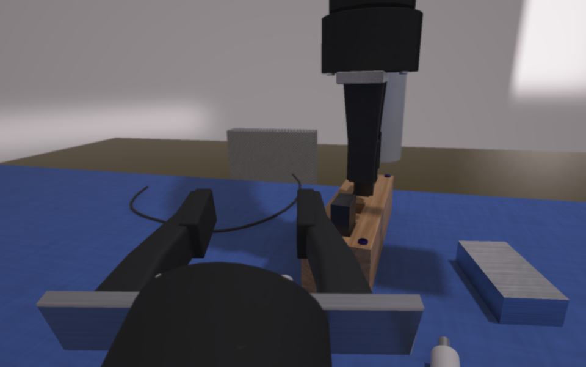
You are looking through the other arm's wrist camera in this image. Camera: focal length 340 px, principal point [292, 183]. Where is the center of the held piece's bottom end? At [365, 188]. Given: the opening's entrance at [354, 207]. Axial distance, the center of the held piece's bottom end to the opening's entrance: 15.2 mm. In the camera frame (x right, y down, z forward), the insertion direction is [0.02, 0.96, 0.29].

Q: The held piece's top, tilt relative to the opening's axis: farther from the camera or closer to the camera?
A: Closer
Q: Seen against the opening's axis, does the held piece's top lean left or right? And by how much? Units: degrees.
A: Left, 3 degrees
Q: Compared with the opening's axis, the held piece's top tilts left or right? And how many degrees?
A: Left, 3 degrees
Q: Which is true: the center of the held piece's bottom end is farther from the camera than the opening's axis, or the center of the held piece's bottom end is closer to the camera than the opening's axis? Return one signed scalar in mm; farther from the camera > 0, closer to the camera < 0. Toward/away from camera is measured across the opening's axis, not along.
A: -1
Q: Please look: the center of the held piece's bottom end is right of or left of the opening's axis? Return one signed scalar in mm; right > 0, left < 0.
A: 8
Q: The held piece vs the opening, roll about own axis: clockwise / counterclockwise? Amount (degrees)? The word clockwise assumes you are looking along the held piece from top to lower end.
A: Counterclockwise, 4 degrees
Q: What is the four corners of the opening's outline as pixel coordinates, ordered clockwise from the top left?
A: [349, 200], [365, 202], [360, 213], [342, 211]
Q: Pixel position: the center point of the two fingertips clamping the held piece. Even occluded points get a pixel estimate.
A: [364, 172]
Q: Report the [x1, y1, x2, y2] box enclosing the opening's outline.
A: [342, 200, 365, 213]
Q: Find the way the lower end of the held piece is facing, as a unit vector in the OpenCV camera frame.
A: [0.09, 0.91, 0.41]
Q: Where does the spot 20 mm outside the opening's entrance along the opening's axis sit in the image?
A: [355, 181]
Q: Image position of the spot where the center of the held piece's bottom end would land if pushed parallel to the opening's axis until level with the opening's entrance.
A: [364, 208]
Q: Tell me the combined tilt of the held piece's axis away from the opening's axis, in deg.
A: 8 degrees
